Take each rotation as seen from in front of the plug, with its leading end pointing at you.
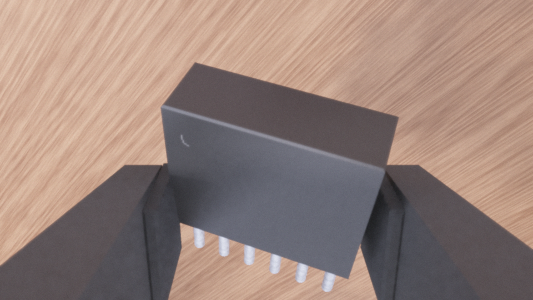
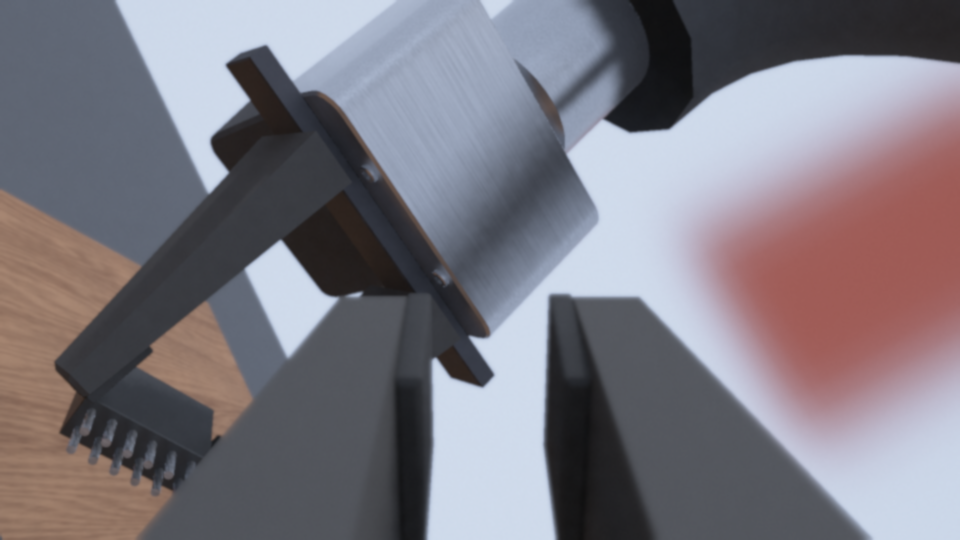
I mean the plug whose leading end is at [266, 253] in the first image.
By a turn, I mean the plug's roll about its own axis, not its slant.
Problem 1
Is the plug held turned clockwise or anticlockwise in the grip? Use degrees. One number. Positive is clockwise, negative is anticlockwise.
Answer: -20

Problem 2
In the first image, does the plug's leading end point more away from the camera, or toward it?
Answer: away
